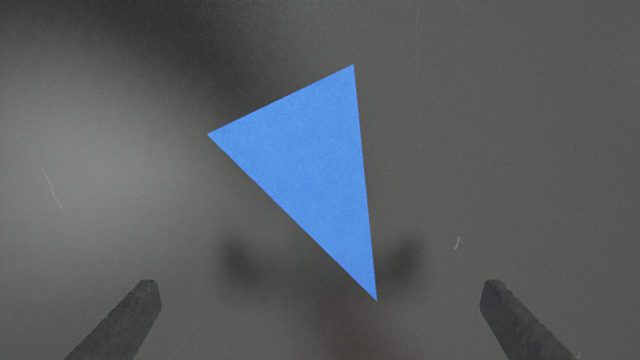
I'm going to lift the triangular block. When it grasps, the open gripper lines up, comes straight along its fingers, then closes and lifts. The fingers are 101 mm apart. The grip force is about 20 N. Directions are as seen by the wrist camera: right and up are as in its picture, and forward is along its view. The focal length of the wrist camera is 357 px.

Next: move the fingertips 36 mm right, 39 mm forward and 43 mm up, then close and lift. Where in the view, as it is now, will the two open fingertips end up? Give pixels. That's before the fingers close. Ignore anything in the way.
(285, 163) and (524, 163)

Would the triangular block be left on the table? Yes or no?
Yes

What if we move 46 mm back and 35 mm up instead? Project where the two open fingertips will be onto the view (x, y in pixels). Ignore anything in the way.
(48, 184) and (594, 184)

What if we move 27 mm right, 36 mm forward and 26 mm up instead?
(263, 203) and (506, 203)

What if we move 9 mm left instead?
(131, 293) and (453, 293)

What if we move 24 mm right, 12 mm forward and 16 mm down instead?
(243, 328) and (534, 328)
